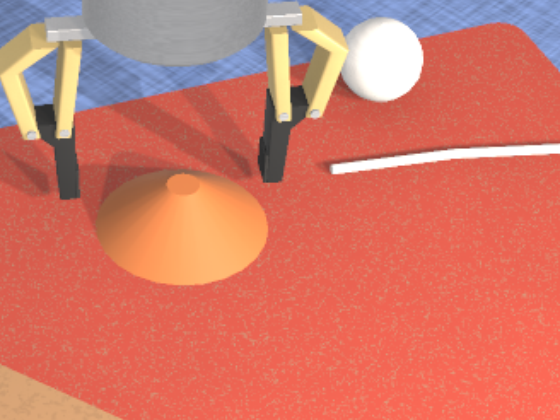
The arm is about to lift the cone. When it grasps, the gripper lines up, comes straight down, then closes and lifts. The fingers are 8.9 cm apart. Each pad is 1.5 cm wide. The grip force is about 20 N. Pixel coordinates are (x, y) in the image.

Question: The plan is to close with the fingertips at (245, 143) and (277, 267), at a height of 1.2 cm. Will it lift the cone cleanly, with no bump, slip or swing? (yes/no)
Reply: no
